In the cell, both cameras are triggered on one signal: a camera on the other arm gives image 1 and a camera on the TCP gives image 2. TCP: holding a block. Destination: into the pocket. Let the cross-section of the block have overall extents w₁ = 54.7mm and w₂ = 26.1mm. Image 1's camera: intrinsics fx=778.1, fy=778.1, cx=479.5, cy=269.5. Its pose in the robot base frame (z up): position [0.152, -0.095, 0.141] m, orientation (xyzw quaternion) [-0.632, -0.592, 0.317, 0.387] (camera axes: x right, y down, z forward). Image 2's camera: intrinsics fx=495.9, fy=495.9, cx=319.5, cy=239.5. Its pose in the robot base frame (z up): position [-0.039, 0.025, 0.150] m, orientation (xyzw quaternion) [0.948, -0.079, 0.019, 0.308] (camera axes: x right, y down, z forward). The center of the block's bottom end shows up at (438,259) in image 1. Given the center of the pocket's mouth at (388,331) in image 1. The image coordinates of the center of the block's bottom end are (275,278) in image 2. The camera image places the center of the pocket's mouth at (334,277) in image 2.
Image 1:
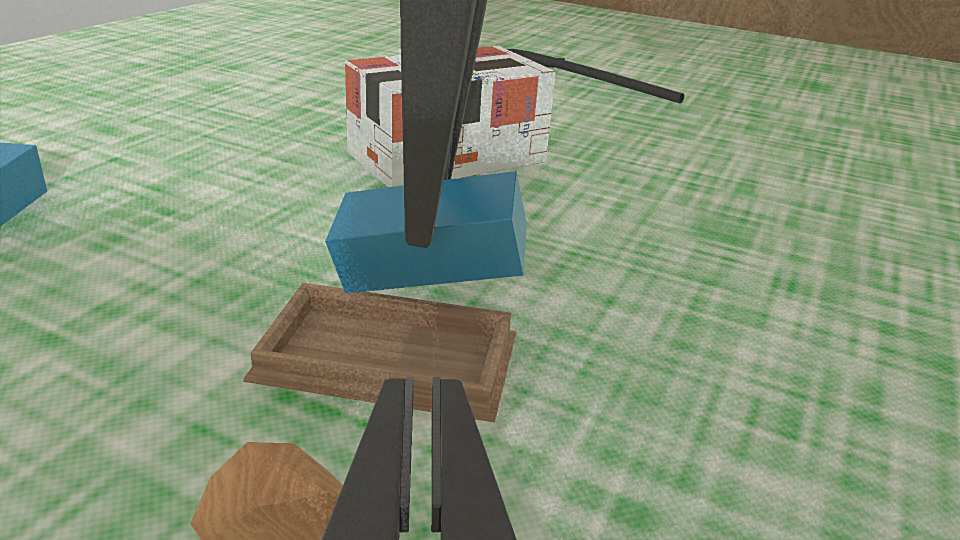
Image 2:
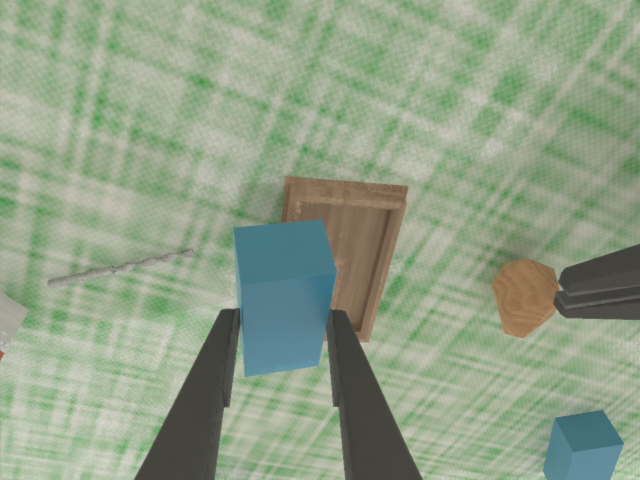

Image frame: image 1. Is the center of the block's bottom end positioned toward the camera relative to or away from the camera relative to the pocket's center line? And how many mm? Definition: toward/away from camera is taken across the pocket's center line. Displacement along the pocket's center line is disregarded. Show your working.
Image 1: leading end at (438,259), pocket at (388,331)
Image 2: leading end at (275,278), pocket at (334,277)
Let g be the gap along the axis, d the offset away from image 1's camera, and s the offset to the right in image 1
s ≈ 14.7 mm
In image 1 it looks 22.3 mm out along the axis: 0.82 g + 0.57 d - 0.02 s = 22.3
In image 2 it looks -19.4 mm across the axis (right is positive): -1.0 d + 0.04 s = -19.4
Solving: g = 13.7 mm, d = 20.0 mm
Final answer: Away, 20.0 mm
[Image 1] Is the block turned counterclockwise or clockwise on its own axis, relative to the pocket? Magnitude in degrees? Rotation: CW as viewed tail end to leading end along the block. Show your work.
Across its leading end, its midline runs from (354,268) to (525,249)
Matched to the pocket, that would run from (356,263) to (524,253)
So it's rolled about 4° counterclockwise
Final answer: Counterclockwise, 4°
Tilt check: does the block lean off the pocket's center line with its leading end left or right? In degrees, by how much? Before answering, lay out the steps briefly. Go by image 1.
Leading end at (438,259)
10 mm back along its center line: (430,232)
If it were straight, that would be at (439,230)
The difference has a component of 8.5 px left
At about 3.3 px/mm, that's 8.5 / 3.3 = 2.6 mm
Its tail end leans asin(2.6 / 10) = 15° that way, so its leading end points right
Final answer: Right, 15°
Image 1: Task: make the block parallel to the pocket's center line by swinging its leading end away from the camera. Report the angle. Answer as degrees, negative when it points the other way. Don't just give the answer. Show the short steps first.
If it were straight, the block would be seen about 61° from end-on
It's seen about 56° from end-on
Its tail end leans 61 - 56 = 5° toward the camera, so its leading end points away from the camera
Final answer: -5
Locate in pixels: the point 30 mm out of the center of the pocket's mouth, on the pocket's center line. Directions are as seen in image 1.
(387,241)
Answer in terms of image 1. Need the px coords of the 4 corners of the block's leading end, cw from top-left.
(363,243), (527,225), (523,276), (345,294)
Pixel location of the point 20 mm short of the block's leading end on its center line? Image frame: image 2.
(285,330)
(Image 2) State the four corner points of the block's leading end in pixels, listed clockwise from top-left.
(232,226), (321,218), (308,317), (238,326)
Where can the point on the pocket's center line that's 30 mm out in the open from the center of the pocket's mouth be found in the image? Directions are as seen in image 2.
(344,337)
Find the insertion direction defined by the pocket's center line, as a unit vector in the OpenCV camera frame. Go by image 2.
[-0.08, -0.58, 0.81]
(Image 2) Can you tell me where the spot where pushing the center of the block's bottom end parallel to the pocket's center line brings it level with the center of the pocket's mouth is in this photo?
(275,253)
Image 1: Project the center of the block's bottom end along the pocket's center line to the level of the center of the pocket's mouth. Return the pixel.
(436,296)
